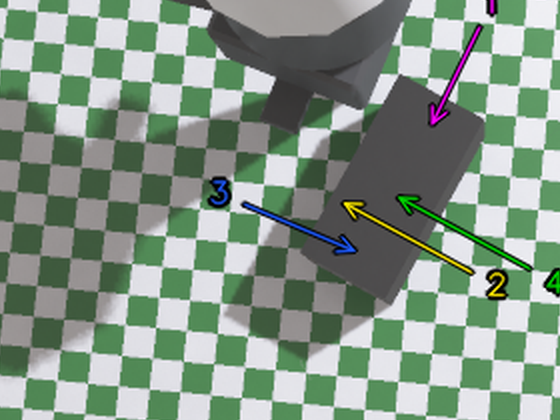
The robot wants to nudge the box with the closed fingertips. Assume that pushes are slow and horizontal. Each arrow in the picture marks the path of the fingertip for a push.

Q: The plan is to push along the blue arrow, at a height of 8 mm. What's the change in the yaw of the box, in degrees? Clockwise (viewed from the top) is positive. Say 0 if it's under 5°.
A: -21
